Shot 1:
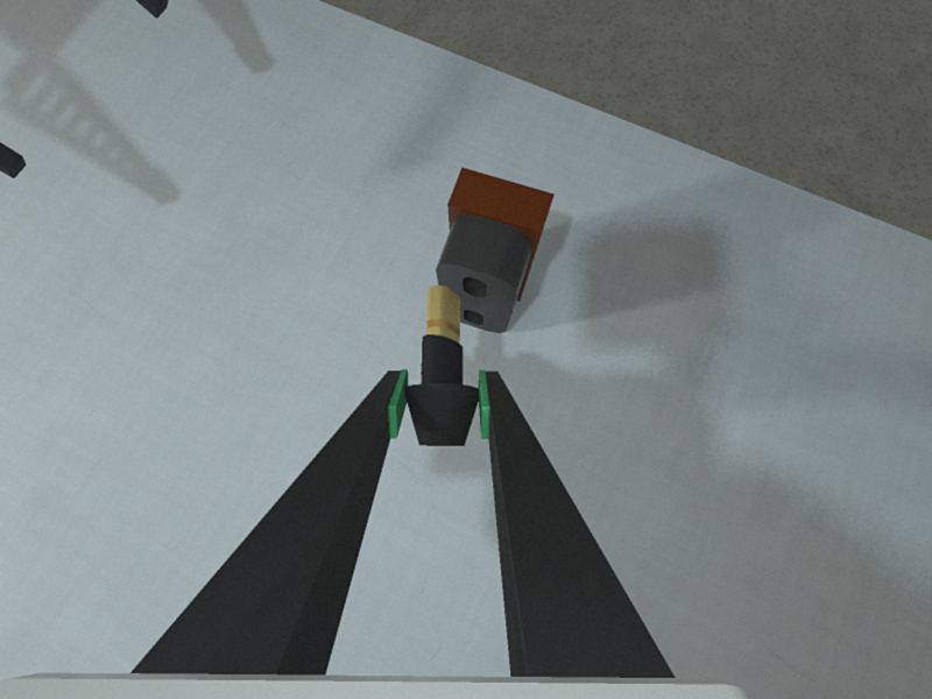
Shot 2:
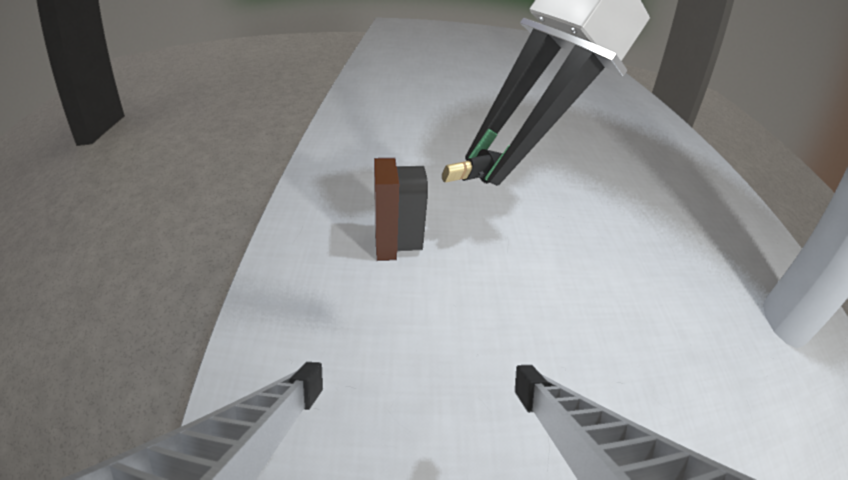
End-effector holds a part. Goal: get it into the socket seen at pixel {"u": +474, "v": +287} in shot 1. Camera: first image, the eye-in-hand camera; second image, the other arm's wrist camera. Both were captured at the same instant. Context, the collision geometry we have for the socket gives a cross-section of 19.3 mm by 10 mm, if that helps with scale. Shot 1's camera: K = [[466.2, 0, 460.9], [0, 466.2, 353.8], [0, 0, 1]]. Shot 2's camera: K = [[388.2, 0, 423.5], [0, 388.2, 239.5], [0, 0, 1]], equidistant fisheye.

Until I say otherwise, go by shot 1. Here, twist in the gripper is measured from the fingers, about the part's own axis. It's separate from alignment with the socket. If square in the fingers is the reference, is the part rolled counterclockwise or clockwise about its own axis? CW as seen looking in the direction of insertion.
Counterclockwise
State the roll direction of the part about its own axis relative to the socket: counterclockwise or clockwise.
Counterclockwise
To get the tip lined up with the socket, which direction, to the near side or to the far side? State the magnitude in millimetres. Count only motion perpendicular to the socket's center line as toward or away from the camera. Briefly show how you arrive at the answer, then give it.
Shot 1: tip at [444, 293], socket at [474, 287]
Shot 2: tip at [445, 174], socket at [424, 190]
Let g be the gap along the axis, d the offset away from shot 1's camera, and s the offset to the right in shot 1
s ≈ -10.0 mm
In shot 1 it looks 5.4 mm out along the axis: 0.94 g + 0.35 d + 0.01 s = 5.4
In shot 2 it looks -12.0 mm across the axis (down is positive): 0.89 d - 0.46 s = -12.0
Solving: g = 12.8 mm, d = -18.7 mm
=> 18.7 mm to the far side
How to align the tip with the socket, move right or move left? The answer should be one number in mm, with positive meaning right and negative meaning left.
10.0
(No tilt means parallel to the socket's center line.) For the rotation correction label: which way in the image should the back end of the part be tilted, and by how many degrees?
Left, 18°
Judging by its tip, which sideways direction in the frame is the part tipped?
Left
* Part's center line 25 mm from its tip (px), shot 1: [443, 362]
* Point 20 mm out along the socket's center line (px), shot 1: [458, 333]
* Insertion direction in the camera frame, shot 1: [0.32, -0.92, 0.21]
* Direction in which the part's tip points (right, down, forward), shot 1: [0.01, -0.97, 0.23]
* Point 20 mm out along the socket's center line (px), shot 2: [450, 190]
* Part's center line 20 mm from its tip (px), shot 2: [468, 169]
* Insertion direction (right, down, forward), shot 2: [-0.99, 0.04, -0.14]
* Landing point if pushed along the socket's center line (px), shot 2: [427, 174]
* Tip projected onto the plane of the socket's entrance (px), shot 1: [456, 261]
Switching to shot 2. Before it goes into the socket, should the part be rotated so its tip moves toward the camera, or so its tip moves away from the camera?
It should be rotated so its tip moves away from the camera.
